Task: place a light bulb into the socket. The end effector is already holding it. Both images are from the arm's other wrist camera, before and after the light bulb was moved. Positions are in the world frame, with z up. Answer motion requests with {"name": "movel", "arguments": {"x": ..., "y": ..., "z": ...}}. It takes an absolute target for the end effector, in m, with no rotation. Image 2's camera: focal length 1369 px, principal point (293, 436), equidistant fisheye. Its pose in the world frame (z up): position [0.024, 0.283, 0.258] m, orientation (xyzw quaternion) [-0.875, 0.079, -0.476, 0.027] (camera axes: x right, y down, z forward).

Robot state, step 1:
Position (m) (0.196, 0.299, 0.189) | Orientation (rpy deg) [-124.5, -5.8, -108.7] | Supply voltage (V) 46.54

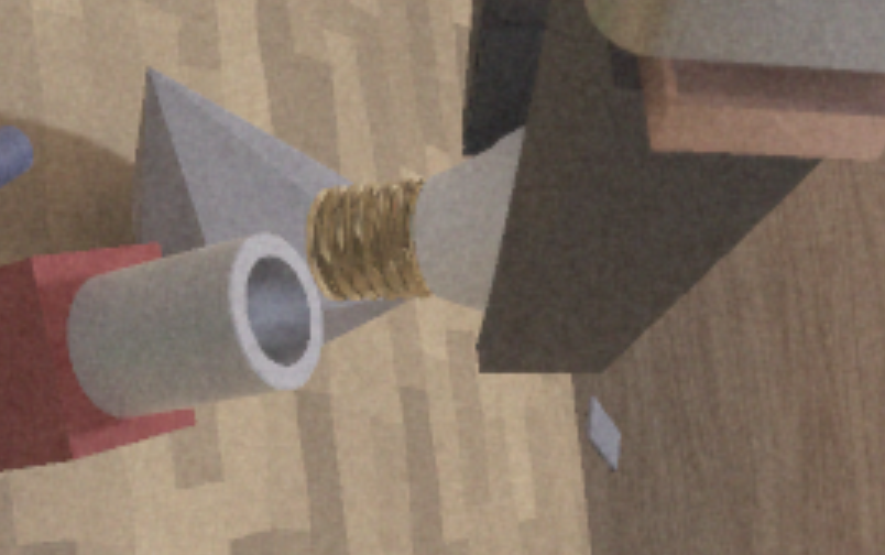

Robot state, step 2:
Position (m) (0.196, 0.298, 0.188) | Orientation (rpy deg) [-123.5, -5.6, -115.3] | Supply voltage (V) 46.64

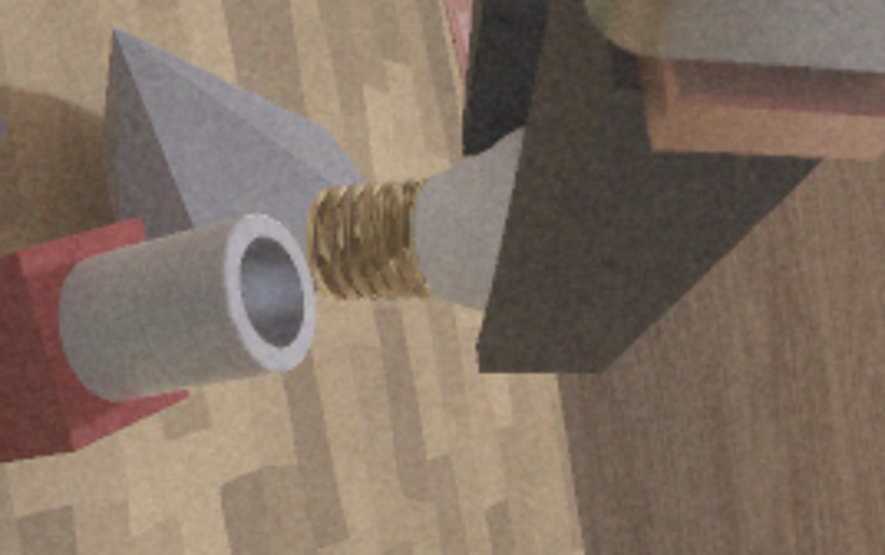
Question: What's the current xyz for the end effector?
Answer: (0.196, 0.298, 0.188)

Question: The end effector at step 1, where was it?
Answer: (0.196, 0.299, 0.189)
